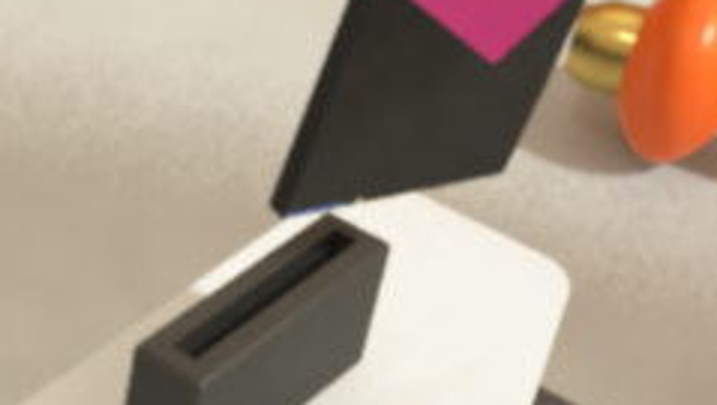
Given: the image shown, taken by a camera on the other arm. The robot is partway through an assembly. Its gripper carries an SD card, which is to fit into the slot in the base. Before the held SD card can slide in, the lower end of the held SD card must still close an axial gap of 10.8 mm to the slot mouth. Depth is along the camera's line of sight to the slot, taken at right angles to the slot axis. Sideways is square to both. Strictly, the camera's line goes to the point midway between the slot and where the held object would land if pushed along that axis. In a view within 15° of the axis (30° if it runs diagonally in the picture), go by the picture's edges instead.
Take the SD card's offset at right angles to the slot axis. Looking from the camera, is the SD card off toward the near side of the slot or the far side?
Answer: Far side

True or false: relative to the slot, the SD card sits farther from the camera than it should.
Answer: True

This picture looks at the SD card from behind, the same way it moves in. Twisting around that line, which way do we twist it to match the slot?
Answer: Counterclockwise.

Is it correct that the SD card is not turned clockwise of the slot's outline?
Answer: No
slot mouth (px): (268, 291)
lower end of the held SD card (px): (387, 190)
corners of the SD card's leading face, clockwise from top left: (266, 206), (486, 161), (502, 175), (282, 222)
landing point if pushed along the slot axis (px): (362, 291)
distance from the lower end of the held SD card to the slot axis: 8.2 mm
